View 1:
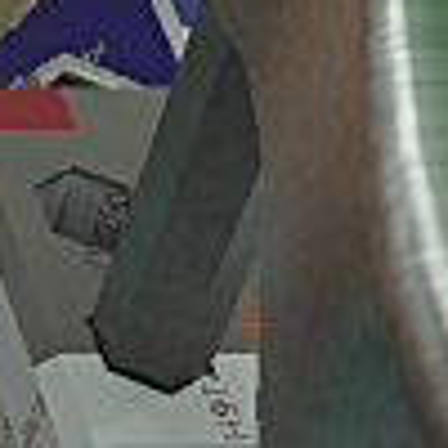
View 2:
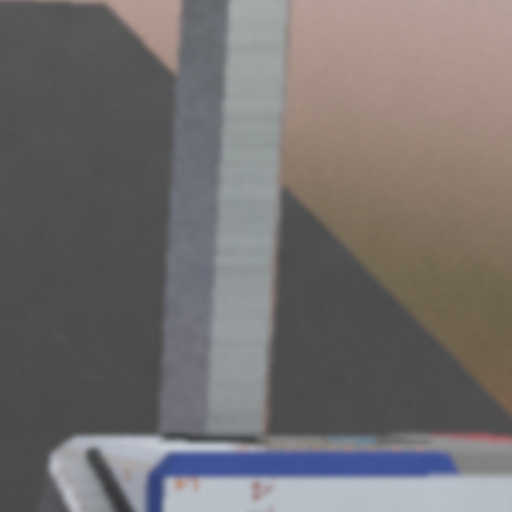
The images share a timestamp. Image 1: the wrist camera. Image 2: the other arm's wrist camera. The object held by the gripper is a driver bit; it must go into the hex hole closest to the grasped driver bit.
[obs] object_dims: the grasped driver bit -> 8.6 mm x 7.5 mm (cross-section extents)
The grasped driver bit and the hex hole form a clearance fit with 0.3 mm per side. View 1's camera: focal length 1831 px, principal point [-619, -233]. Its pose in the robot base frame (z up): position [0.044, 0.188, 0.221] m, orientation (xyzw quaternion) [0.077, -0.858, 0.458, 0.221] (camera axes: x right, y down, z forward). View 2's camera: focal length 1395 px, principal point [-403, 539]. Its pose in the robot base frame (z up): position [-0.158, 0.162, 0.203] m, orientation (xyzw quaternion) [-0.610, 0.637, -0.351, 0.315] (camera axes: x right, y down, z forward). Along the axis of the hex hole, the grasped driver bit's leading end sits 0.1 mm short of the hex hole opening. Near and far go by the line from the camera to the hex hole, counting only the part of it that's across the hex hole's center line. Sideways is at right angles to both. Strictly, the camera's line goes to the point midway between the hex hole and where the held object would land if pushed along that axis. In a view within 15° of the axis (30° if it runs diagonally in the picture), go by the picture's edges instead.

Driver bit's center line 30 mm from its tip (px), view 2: [233, 53]
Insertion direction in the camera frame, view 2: [0.00, 0.99, 0.13]

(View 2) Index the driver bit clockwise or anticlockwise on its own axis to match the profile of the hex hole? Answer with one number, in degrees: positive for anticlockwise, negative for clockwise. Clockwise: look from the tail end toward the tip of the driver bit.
0
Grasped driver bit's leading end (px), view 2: [212, 439]

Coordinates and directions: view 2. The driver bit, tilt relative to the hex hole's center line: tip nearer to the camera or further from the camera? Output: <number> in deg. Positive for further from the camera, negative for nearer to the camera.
0

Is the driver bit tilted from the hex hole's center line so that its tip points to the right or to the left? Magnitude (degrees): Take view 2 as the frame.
0°
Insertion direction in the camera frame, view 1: [-0.01, 0.82, 0.57]
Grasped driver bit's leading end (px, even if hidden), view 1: [149, 342]
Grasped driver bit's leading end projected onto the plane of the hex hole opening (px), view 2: [212, 440]
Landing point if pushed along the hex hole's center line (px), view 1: [148, 343]
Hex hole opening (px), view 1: [148, 343]
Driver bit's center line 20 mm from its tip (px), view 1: [221, 154]
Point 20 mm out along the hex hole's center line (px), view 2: [226, 186]
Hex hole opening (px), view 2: [212, 440]
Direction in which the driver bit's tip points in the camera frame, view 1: [-0.01, 0.82, 0.57]
